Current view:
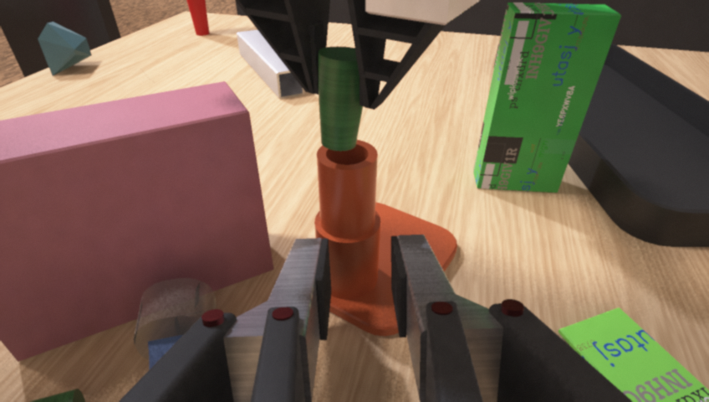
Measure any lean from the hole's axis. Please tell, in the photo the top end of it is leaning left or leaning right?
right

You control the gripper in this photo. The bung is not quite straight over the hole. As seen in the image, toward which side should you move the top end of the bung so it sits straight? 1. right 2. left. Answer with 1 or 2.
2

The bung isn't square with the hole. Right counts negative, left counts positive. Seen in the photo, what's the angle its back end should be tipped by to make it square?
4.3°

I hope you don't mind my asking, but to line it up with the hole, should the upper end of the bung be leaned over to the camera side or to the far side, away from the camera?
Camera side

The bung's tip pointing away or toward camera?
toward

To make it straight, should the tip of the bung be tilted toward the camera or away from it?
The tip should be tilted 2.3° away from the camera.

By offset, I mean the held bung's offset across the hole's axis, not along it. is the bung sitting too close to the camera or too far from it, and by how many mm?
too close to the camera, 3 mm

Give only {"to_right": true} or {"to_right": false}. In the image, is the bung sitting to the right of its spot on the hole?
{"to_right": false}

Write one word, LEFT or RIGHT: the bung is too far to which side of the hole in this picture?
LEFT
